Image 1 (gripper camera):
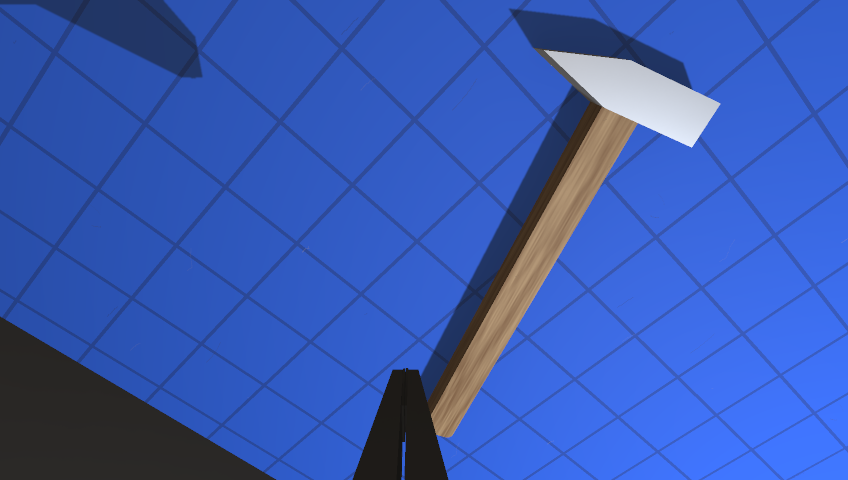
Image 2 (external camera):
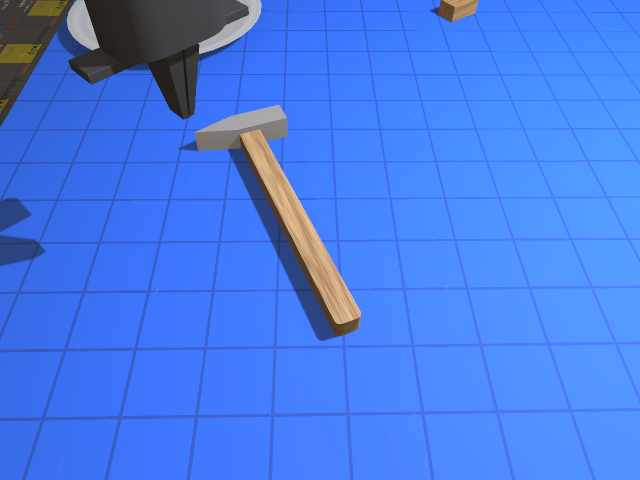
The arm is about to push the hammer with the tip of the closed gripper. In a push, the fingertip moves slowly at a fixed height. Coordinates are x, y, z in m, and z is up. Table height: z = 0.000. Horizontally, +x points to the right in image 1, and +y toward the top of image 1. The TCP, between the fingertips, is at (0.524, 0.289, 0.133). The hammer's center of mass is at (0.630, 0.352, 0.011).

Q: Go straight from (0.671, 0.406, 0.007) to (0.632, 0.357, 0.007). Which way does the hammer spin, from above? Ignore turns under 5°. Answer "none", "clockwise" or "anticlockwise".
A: none
